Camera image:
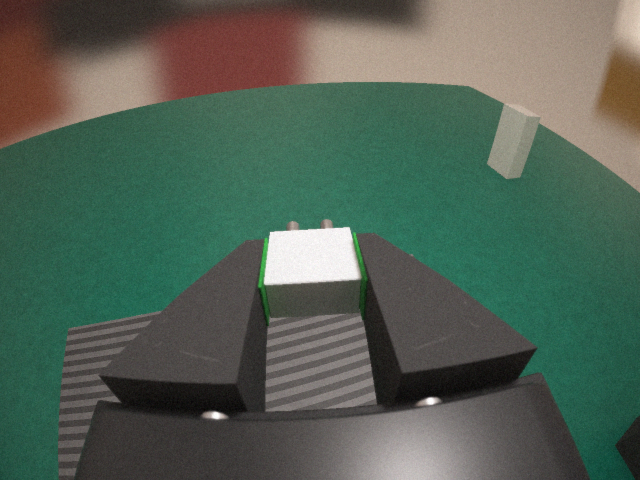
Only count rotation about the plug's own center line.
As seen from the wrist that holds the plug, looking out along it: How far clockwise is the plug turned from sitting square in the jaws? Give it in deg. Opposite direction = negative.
0
